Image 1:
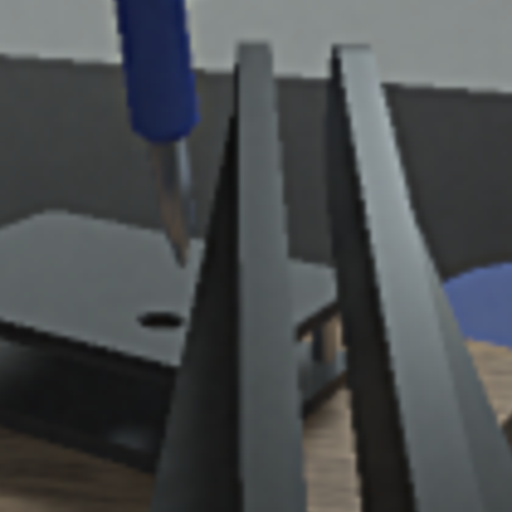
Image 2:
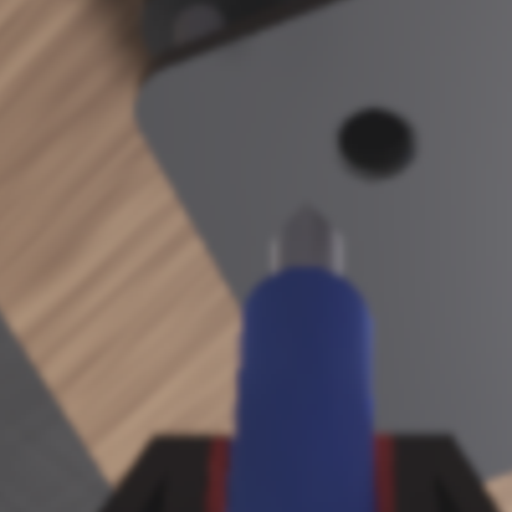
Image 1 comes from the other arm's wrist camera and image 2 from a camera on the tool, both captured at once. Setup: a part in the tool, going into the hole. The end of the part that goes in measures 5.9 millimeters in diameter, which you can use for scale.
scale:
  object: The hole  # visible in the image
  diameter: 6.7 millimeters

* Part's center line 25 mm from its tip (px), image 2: [305, 330]
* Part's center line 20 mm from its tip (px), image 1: [168, 148]
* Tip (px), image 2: [307, 207]

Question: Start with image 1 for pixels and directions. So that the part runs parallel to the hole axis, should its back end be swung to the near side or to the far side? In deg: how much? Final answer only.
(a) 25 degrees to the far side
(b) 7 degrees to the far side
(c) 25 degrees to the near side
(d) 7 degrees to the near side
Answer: b

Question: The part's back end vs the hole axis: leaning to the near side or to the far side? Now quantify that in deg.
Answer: Near side, 7 degrees
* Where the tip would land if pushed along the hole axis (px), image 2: [306, 139]
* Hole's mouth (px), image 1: [161, 320]

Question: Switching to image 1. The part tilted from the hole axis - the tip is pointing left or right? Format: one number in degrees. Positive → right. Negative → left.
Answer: 8

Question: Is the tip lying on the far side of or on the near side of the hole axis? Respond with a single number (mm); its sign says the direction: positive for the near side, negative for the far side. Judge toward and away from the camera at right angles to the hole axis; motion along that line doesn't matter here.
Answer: 5.2

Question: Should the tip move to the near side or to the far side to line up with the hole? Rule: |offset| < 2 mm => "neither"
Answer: Far side
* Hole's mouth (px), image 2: [374, 143]
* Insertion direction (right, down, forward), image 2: [-0.02, -0.64, 0.77]
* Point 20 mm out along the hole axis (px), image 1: [165, 202]
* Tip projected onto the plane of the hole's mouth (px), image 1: [180, 333]
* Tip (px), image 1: [182, 267]

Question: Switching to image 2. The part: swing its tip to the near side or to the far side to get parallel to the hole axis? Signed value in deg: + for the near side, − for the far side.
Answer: 11

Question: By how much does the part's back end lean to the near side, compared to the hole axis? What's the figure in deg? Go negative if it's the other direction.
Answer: 11
